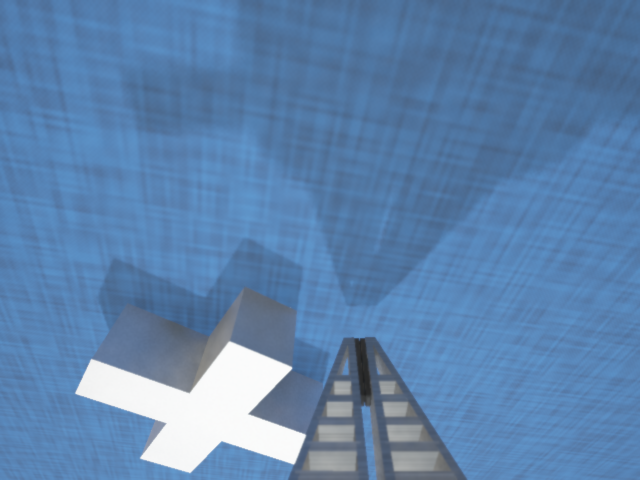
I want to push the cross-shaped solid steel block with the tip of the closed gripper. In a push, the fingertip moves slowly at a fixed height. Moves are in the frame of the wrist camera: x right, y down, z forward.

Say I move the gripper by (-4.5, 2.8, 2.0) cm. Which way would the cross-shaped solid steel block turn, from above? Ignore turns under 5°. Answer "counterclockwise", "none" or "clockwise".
clockwise

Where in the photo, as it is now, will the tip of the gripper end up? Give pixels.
(235, 402)

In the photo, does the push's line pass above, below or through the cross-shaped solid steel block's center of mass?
Below it

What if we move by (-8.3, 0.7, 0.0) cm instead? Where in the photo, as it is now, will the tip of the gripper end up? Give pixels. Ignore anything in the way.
(105, 364)

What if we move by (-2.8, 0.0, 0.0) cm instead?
(273, 342)

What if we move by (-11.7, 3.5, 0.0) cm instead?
(1, 450)
